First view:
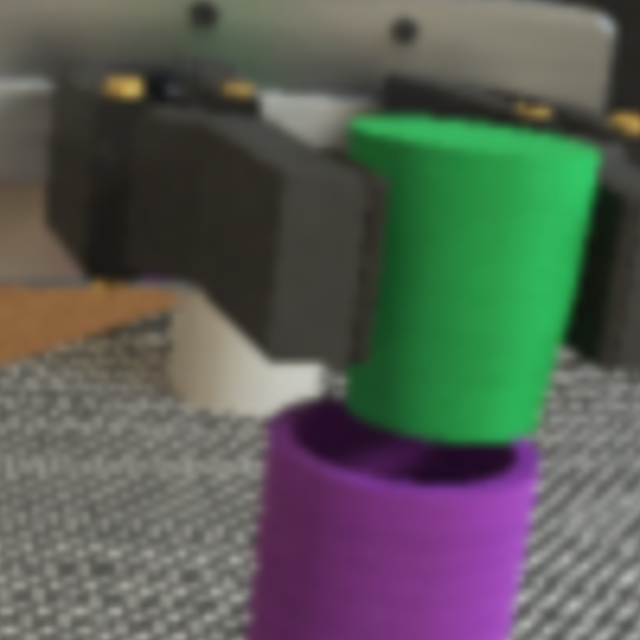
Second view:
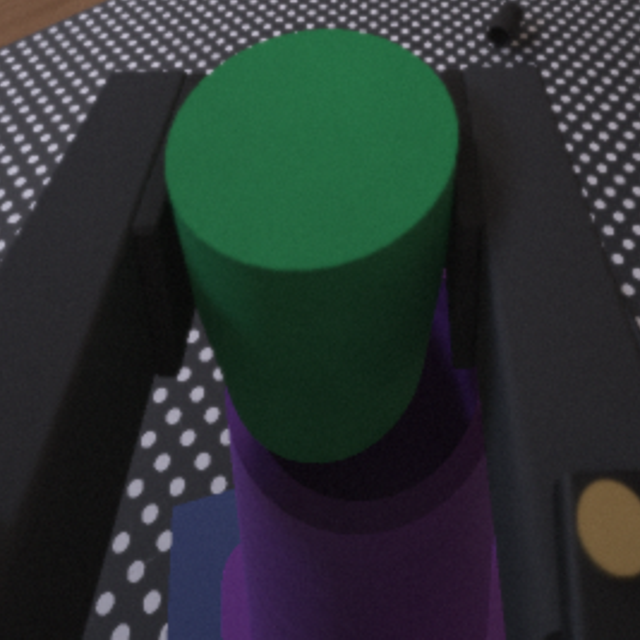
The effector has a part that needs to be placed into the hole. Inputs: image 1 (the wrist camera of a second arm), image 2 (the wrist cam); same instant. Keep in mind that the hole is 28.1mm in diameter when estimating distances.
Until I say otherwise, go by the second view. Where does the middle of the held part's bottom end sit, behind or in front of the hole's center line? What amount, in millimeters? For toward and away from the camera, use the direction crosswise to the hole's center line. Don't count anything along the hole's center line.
In front, 0.2 mm
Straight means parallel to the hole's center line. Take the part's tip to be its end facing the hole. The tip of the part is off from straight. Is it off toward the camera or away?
away
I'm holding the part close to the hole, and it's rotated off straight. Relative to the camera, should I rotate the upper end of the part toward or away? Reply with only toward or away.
away
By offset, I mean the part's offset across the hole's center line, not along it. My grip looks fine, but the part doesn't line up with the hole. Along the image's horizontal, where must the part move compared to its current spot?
To the right of it.
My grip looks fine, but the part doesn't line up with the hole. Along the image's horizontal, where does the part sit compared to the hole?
To the left of it.
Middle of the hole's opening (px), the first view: (404, 440)
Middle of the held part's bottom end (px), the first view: (441, 410)
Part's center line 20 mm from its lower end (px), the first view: (461, 250)
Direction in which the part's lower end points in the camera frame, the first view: [-0.09, 0.95, 0.30]
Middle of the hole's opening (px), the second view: (365, 355)
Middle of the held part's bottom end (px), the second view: (326, 340)
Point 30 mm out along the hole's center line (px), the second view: (361, 162)
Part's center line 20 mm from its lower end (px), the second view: (320, 221)
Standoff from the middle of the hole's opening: 3.6 mm
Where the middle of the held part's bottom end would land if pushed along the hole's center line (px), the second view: (327, 361)
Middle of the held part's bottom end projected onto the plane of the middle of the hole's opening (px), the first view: (437, 438)
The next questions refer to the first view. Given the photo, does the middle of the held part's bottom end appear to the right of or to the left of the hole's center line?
Right
